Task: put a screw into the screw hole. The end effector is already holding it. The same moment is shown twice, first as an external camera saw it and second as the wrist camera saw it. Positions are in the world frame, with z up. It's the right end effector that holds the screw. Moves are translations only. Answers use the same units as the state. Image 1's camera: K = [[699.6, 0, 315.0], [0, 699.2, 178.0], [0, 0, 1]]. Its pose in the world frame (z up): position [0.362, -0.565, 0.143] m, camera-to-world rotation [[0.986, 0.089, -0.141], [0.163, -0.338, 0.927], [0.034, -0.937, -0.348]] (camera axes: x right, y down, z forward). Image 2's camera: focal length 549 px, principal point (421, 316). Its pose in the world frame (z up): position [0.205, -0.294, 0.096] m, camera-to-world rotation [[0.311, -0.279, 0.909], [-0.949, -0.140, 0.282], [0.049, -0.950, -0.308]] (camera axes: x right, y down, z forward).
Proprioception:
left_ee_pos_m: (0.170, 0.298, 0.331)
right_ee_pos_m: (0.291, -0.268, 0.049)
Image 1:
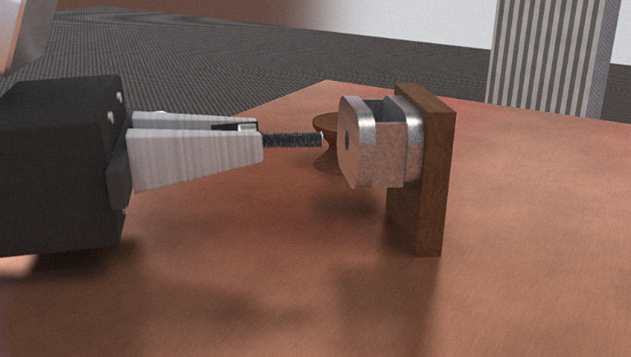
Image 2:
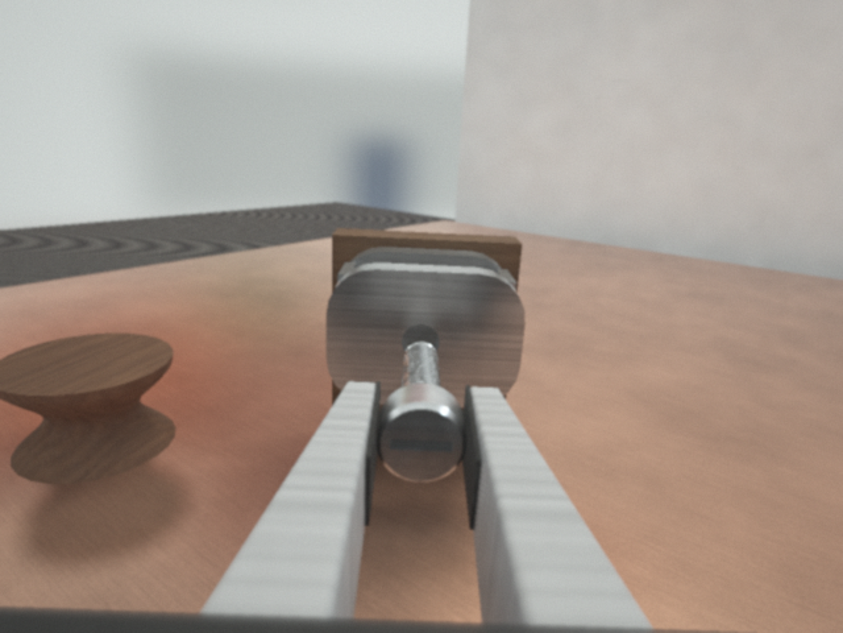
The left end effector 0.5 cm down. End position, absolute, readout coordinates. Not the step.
(0.170, 0.298, 0.326)
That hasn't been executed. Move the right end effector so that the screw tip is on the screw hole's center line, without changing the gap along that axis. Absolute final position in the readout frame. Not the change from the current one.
(0.291, -0.268, 0.048)
